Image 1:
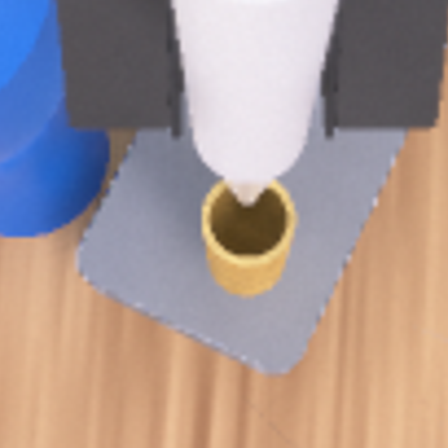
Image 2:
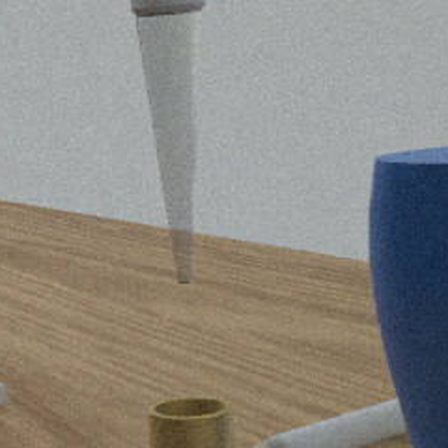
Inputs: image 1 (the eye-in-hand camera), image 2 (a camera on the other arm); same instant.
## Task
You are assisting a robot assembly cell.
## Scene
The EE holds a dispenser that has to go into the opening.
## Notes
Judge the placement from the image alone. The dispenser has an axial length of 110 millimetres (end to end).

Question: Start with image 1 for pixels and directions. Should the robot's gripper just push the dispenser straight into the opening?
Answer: Yes. It's lined up and straight, so slide it straight in.
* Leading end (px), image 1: (246, 197)
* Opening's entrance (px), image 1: (248, 219)
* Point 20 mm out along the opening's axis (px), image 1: (249, 197)
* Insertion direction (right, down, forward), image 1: [0.00, 0.24, 0.97]
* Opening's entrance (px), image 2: (189, 407)
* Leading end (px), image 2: (184, 282)
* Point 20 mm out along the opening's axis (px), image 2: (183, 293)
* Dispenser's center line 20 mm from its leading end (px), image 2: (177, 164)
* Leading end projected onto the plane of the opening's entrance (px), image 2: (191, 406)
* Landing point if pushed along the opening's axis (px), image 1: (245, 220)
